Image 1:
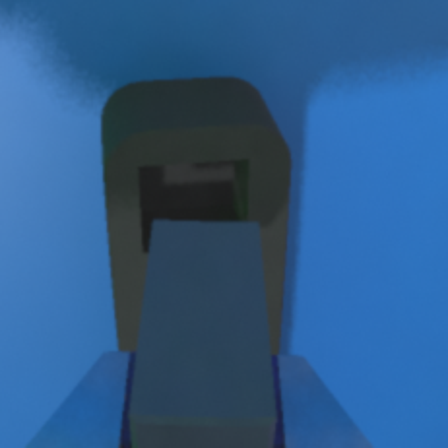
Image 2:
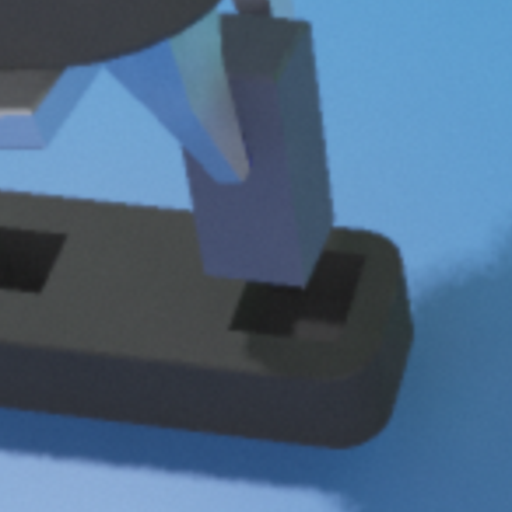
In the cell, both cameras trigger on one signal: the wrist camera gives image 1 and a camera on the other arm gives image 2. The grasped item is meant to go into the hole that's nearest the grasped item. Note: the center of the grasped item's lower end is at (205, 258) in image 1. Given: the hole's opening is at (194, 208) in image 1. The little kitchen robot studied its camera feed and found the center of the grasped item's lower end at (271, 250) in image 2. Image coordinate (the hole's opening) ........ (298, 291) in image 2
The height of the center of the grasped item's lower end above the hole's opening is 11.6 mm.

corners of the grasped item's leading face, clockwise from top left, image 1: (158, 221), (253, 223), (249, 291), (159, 289)
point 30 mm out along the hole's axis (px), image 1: (222, 313)
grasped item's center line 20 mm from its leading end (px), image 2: (258, 162)
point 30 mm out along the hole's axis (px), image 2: (273, 182)
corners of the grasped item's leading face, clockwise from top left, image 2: (242, 216), (329, 226), (302, 286), (211, 275)
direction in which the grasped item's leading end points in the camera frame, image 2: [-0.01, 0.79, 0.61]
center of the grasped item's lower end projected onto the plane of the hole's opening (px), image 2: (281, 290)
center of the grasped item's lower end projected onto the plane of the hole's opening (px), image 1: (196, 221)

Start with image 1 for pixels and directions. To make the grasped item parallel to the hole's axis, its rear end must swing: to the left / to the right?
right

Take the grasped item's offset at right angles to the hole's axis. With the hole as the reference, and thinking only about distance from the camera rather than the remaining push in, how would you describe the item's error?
Further from the camera than the target

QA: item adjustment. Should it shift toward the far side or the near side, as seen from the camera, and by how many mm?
Near side, 3 mm

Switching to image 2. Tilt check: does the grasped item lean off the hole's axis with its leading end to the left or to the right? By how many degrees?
4 degrees left

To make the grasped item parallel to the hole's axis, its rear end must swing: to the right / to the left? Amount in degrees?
4 degrees left
